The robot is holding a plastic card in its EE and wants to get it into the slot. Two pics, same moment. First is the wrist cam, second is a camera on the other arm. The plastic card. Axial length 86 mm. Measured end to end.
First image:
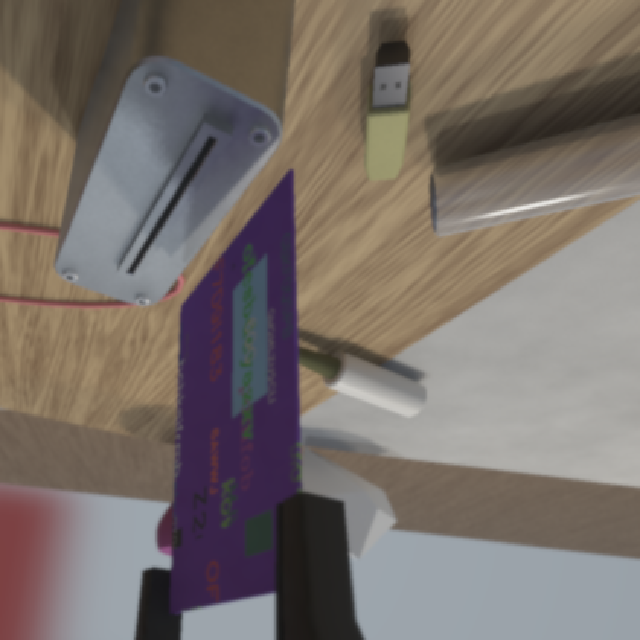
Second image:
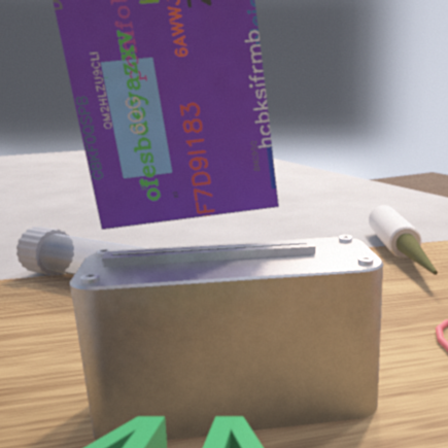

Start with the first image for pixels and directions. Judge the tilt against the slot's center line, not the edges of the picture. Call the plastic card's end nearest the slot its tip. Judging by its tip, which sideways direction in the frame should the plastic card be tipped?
Right

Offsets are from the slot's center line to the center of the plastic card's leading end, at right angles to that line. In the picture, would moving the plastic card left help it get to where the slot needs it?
Yes

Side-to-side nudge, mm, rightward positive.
-16 mm

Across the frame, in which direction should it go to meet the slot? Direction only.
left

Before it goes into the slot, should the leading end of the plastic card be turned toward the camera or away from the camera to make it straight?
toward
